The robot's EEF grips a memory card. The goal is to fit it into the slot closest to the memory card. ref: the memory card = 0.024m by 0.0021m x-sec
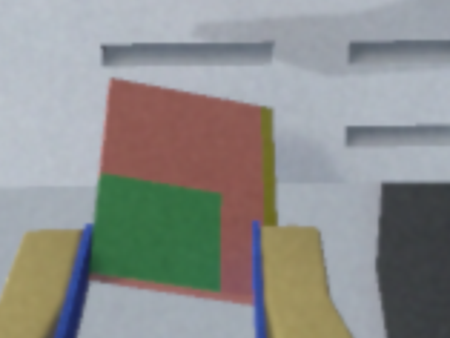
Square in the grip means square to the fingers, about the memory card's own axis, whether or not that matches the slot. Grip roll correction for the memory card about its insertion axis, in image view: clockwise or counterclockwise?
counterclockwise

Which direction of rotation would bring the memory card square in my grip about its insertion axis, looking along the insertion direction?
Counterclockwise

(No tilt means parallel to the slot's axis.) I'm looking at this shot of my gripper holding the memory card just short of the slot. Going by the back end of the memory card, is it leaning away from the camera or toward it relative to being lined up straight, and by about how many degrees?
Away from the camera, 15°

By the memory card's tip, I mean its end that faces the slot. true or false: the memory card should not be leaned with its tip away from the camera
false

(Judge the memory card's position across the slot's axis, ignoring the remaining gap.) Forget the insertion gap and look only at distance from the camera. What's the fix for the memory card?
Move it toward the camera.

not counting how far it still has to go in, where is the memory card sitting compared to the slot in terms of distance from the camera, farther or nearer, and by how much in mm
farther, 2.3 mm

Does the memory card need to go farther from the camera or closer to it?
Closer to the camera, by 2.3 mm.

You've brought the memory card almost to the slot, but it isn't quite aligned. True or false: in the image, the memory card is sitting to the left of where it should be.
False

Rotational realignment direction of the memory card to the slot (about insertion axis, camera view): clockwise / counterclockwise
counterclockwise
